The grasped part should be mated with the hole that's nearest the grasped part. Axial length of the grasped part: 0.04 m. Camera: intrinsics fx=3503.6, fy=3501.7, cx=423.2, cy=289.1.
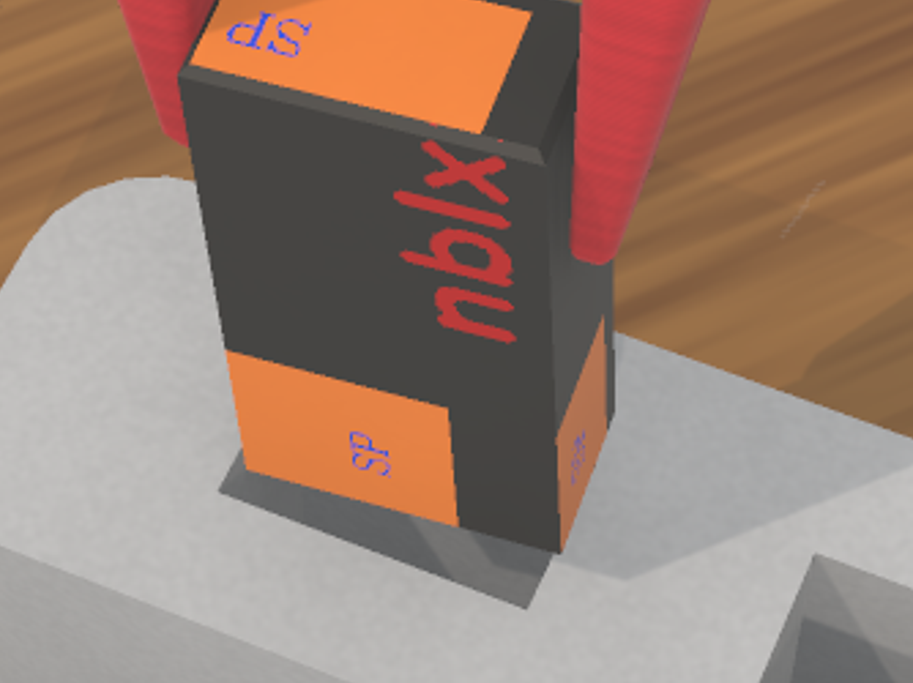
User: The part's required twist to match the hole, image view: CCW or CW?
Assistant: CW
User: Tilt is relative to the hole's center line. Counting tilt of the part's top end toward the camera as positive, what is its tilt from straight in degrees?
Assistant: -2°
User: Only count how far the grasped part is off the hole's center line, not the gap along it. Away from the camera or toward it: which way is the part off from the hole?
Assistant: toward
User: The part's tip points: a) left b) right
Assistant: b
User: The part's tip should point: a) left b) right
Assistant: a
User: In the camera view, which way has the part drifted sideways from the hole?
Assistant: To the right
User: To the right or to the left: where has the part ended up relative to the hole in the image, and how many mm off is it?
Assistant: To the right, 1.5 mm
